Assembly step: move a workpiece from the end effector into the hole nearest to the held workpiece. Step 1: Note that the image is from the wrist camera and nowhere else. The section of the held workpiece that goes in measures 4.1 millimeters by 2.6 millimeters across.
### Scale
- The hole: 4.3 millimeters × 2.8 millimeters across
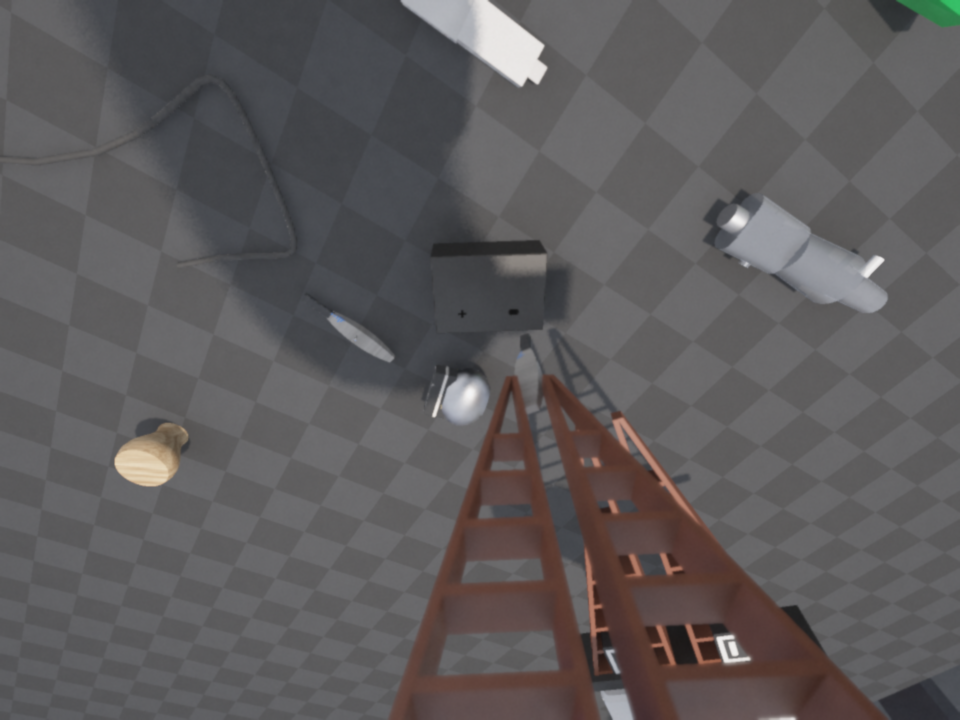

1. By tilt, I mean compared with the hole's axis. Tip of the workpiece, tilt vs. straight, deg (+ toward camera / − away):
-5°

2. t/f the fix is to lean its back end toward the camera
false

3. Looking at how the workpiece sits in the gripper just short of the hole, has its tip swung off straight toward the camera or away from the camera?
Its tip has swung 5° away from the camera.

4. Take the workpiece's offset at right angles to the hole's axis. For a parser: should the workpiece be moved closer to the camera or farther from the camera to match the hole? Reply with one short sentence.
It should be moved closer to the camera.

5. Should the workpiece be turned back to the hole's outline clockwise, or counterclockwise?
clockwise

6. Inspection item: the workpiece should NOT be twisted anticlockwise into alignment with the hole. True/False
True

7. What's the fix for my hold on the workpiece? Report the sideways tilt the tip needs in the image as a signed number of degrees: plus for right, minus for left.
-4°

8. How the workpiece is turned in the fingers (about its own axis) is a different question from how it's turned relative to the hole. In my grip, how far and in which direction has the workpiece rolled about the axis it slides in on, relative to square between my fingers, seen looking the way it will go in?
23° counterclockwise

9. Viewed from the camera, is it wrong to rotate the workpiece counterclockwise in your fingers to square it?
Yes

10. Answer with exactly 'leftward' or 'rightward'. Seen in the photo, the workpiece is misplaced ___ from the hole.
rightward

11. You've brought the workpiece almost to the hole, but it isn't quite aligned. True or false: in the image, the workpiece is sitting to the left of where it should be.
False

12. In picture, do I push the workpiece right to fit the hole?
No
